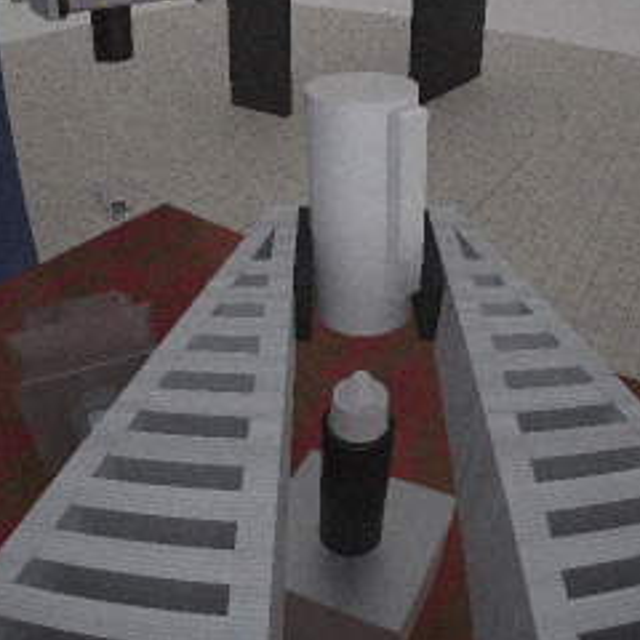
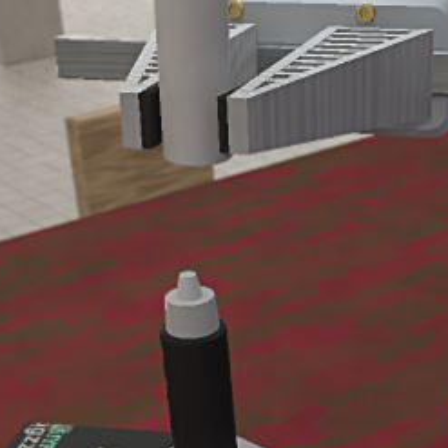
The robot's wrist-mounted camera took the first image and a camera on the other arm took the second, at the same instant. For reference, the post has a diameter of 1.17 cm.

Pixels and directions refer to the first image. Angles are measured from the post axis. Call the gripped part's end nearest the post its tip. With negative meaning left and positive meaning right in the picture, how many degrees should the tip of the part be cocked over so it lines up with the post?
-3°
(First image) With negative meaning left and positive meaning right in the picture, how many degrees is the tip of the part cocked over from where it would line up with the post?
3°
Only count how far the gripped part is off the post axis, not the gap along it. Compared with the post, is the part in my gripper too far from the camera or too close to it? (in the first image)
It's too close to the camera.
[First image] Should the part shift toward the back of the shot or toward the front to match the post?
Toward the back
